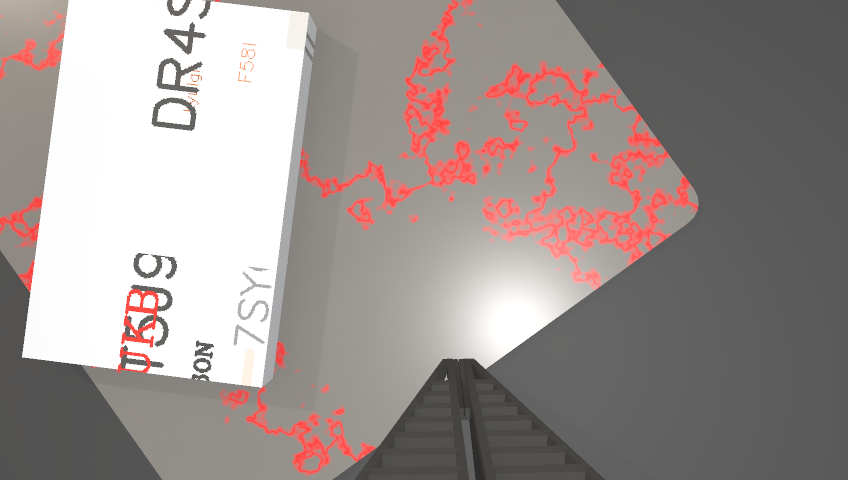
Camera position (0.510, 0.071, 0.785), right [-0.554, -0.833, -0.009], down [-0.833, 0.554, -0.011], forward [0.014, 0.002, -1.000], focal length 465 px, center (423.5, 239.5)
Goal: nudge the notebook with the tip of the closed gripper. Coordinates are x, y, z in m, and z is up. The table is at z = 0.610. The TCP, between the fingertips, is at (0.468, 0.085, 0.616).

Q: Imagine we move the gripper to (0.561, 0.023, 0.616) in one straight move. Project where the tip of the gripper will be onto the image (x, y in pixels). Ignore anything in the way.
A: (461, 56)

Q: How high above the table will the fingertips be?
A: 0.006 m

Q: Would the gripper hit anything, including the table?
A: No

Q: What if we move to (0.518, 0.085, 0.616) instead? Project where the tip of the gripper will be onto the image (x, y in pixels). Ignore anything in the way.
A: (381, 248)

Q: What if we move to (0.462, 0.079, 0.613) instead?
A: (481, 365)
